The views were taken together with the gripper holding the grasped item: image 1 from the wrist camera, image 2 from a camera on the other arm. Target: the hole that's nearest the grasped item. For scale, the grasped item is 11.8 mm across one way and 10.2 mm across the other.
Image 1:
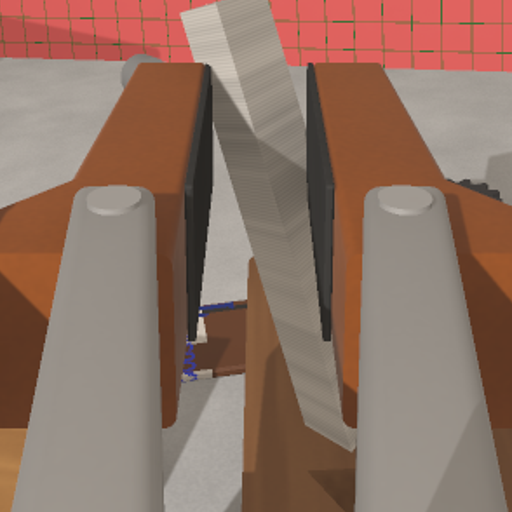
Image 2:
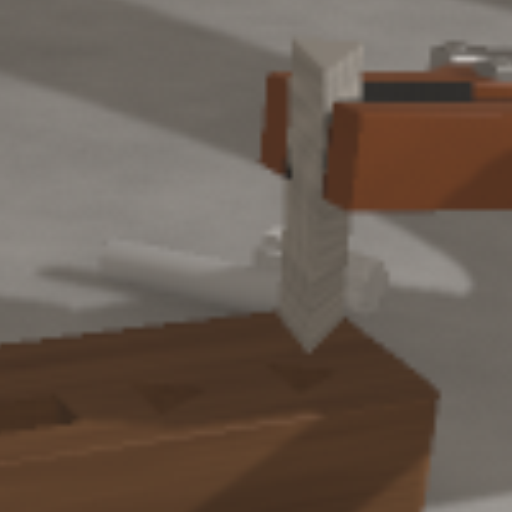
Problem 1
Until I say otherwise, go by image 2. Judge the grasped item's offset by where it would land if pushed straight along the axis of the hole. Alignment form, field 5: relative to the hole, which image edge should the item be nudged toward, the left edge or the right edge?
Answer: Left edge

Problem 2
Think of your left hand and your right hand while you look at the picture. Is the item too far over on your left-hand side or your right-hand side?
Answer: It's too far over on the right-hand side.

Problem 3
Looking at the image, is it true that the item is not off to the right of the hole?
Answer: No

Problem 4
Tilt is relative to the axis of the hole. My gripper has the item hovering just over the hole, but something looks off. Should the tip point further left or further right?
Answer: Further left.

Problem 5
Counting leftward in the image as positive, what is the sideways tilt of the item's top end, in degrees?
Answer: 2°

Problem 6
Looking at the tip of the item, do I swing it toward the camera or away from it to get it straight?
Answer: Toward

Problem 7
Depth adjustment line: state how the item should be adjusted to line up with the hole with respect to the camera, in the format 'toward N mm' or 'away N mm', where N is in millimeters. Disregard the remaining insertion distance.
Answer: away 1.0 mm

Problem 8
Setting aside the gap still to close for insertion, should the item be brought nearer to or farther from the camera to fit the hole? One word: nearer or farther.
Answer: farther
